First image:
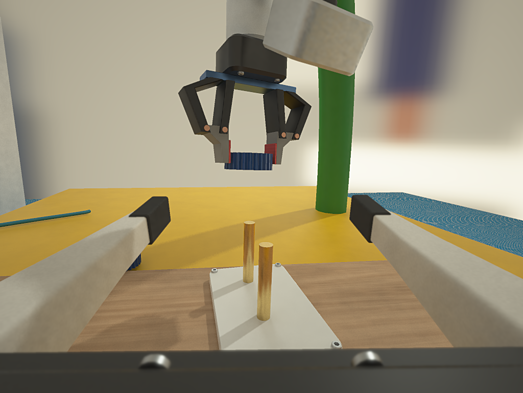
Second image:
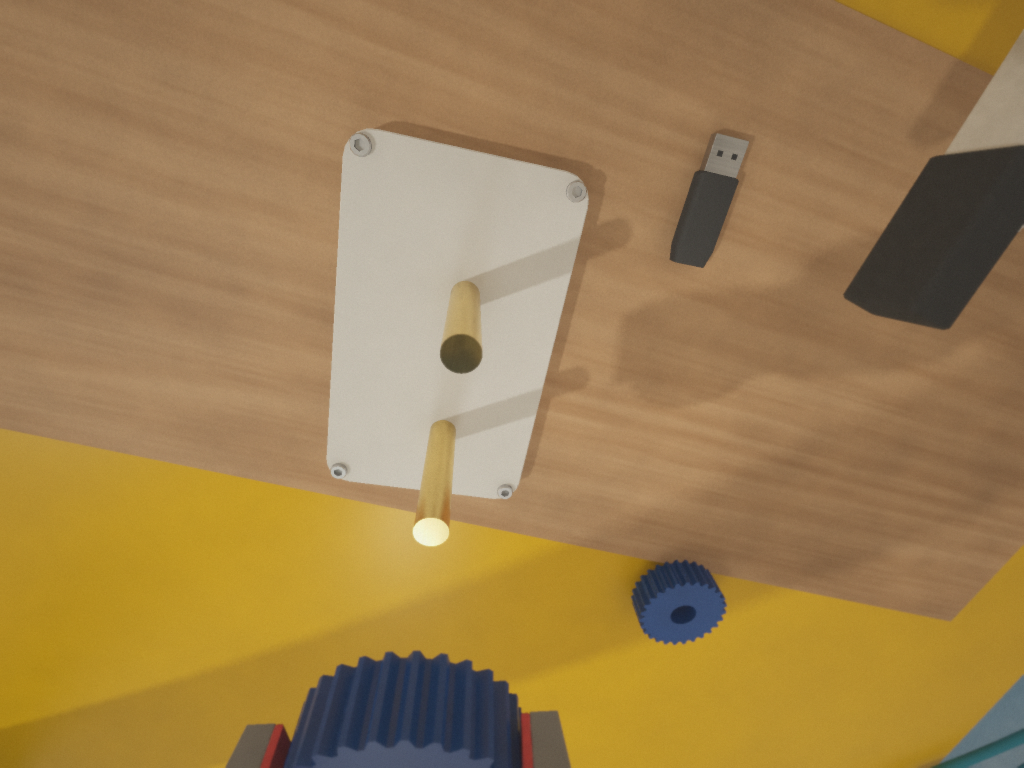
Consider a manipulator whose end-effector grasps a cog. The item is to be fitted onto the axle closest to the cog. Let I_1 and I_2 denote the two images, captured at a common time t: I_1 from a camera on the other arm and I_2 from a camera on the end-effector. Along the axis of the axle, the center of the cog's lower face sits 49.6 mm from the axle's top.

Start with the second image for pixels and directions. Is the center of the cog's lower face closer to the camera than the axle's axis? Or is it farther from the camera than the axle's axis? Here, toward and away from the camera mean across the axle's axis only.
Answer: farther
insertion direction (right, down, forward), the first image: [-0.03, 0.98, 0.18]
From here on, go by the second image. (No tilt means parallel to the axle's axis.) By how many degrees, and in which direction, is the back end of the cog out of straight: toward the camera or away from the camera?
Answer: 4.1°, away from the camera
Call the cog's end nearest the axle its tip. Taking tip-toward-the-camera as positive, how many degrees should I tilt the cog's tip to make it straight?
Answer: -4.1 degrees
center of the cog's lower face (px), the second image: [414, 716]
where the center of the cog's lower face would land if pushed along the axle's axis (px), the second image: [432, 545]
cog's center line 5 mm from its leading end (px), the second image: [410, 744]
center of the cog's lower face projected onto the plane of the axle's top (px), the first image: [247, 221]
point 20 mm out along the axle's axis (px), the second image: [424, 585]
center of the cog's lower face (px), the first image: [248, 169]
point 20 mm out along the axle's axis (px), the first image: [250, 201]
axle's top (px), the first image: [249, 222]
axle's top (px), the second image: [431, 532]
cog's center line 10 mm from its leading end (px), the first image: [248, 158]
